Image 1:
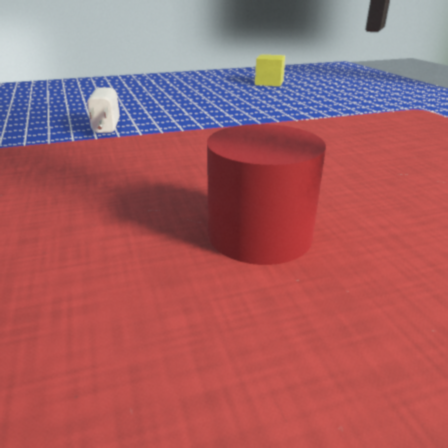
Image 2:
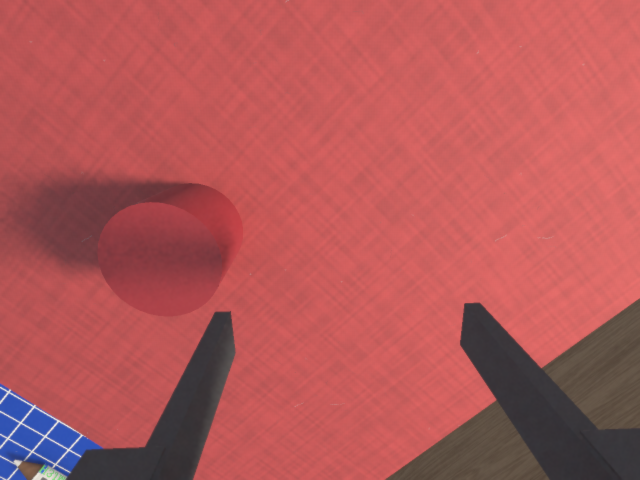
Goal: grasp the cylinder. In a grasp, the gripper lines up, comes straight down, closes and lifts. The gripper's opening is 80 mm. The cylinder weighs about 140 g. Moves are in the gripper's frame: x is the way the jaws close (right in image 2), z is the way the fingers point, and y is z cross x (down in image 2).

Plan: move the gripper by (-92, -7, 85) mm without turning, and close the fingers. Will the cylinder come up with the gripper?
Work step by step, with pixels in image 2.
Open fingertips: (103, 243) and (243, 238)
Their height above the table: 23 mm
Way in: clear.
The fingers overlap it by 32 mm from their tips.
Width at the pads: 59 mm
Once gripped, the pads press on it head-on.
Weight: about 140 g
Center of mass: (180, 244), 1 mm horizontally from the middle of where it's gripped
The pads can hold that.
Answer: Yes.

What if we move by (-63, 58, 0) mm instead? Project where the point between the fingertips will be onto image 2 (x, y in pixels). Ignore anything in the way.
(192, 457)

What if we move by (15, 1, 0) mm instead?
(390, 329)
